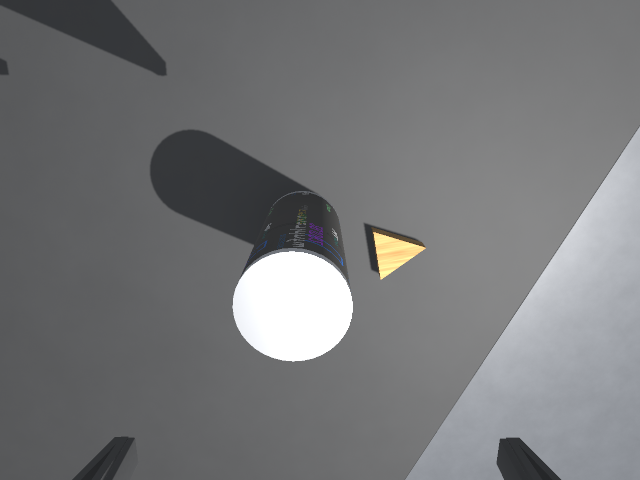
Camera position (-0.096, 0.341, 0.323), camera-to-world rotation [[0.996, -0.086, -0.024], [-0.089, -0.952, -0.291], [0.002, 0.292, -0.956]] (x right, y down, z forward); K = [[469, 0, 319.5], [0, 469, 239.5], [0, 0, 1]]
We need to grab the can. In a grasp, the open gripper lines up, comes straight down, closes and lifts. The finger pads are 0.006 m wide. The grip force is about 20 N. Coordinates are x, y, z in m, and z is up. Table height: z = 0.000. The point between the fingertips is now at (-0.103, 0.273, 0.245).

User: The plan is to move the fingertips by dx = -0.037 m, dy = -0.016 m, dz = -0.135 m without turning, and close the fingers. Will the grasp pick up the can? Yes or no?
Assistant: No
